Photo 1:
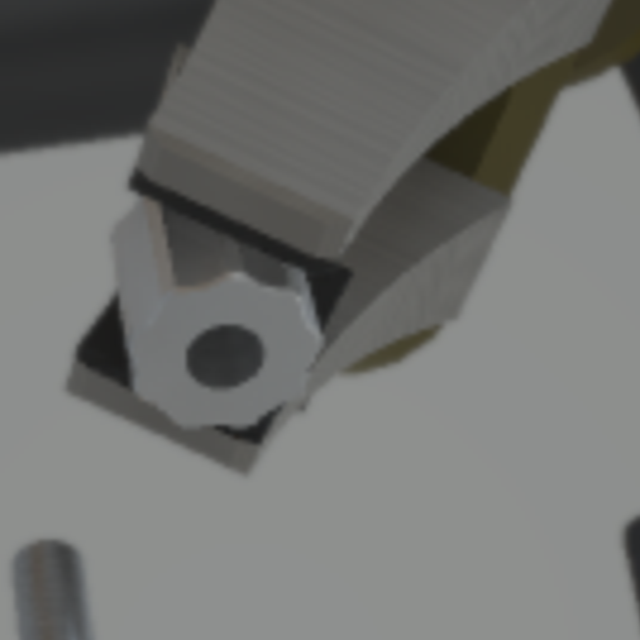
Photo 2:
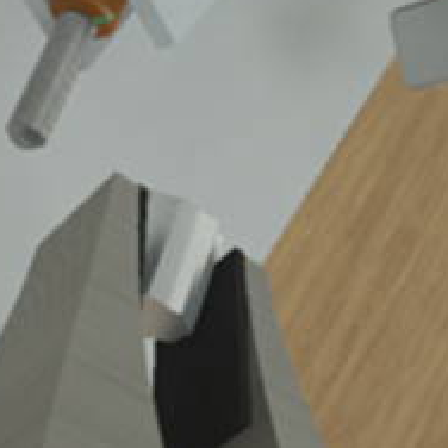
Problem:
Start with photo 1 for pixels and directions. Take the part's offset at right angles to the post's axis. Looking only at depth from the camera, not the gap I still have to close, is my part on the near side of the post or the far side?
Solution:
It's on the near side.

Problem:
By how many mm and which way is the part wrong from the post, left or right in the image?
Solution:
17.3 mm right

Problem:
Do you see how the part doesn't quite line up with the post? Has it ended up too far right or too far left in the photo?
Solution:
It's ended up too far right.
